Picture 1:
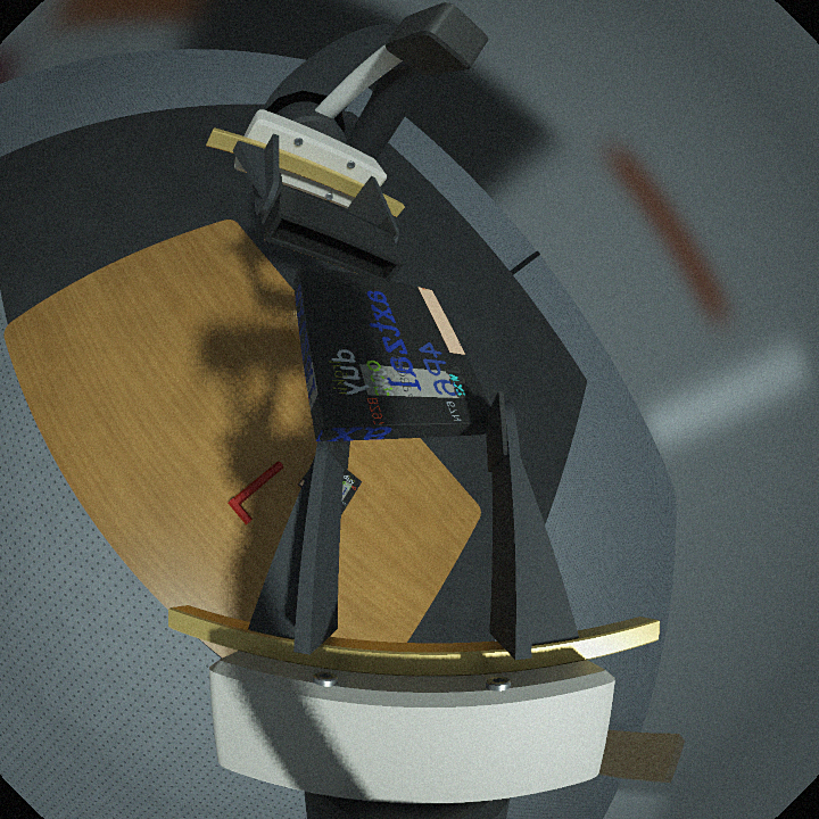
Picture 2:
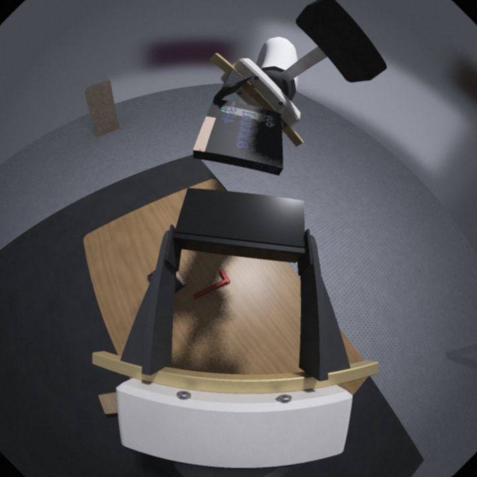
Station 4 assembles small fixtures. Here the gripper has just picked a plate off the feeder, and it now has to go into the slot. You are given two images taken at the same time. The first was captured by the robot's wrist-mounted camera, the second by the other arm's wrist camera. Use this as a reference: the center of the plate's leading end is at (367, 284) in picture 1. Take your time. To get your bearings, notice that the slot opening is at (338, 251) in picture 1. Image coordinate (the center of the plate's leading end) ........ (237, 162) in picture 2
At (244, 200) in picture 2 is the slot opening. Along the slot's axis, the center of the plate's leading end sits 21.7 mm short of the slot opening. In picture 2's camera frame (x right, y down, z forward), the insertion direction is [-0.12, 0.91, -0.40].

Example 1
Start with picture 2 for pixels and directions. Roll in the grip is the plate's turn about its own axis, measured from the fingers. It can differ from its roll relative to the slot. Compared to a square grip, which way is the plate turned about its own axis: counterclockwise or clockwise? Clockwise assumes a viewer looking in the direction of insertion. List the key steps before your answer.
Across its leading end, its midline runs from (193, 154) to (281, 172)
Square in the fingers, that would run from (199, 139) to (269, 183)
So it's rolled about 29° clockwise
=> clockwise

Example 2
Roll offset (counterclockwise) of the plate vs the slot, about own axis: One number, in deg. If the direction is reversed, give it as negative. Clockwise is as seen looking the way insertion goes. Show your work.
Across its leading end, its midline runs from (193, 154) to (281, 172)
Matched to the slot, that would run from (193, 159) to (283, 167)
So it's rolled about 11° counterclockwise
=> 11

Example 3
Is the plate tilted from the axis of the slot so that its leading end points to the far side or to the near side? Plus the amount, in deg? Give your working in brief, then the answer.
Leading end at (237, 162)
50 mm back along its center line: (246, 113)
If it were straight, that would be at (246, 115)
The difference has a component of 2.3 px to the near side
At about 1.15 px/mm, that's 2.3 / 1.15 = 2.0 mm
Its rear end leans asin(2.0 / 50) = 2° that way, so its leading end points to the far side
=> 2 degrees to the far side

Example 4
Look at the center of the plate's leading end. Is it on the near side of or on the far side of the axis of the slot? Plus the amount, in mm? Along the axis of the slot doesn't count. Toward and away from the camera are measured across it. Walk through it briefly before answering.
Picture 2: leading end at (237, 162), slot at (244, 200)
Picture 1: leading end at (367, 284), slot at (338, 251)
Let g be the gap along the axis, d the offset away from picture 2's camera, and s the offset to the right in picture 2
s ≈ -6.5 mm
In picture 2 it looks 19.9 mm out along the axis: 0.82 g - 0.57 d - 0.02 s = 19.9
In picture 1 it looks 13.1 mm out along the axis: 0.56 g + 0.67 d - 0.48 s = 13.1
Solving: g = 21.8 mm, d = -3.3 mm
=> 3.3 mm to the near side

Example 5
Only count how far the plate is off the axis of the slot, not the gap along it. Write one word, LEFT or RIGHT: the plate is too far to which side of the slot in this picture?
LEFT
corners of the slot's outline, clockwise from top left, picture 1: (282, 219), (396, 266), (385, 279), (272, 238)
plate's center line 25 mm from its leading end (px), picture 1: (385, 336)
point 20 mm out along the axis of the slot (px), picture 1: (345, 283)
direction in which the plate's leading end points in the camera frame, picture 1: [-0.29, -0.83, 0.47]
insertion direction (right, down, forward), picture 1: [-0.26, -0.85, 0.46]
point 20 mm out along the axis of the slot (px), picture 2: (248, 170)
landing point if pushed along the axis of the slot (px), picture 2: (232, 194)
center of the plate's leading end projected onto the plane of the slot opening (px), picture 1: (357, 249)

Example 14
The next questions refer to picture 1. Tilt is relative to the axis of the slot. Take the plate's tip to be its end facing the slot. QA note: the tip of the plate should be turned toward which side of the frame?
Right

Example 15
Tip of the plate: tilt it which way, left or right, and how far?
2° to the right

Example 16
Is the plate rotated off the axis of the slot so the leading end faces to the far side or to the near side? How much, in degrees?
1 degree to the far side
